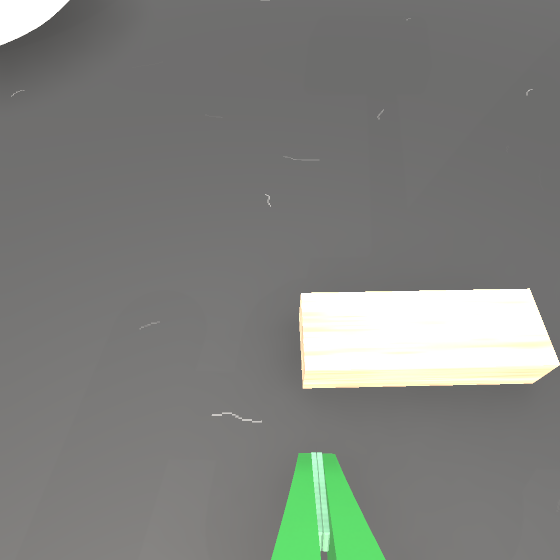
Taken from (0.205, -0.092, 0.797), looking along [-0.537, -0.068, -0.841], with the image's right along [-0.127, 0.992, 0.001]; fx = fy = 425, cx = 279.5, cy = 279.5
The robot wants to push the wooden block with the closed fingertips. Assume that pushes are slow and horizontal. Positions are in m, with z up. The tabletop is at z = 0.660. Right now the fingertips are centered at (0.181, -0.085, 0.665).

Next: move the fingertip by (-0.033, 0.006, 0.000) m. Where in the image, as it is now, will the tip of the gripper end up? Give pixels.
(341, 355)

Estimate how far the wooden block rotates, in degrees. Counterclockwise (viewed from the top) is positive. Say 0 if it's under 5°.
-13

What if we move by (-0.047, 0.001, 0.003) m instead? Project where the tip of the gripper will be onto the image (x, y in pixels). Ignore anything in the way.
(330, 313)

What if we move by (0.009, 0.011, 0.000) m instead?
(352, 498)
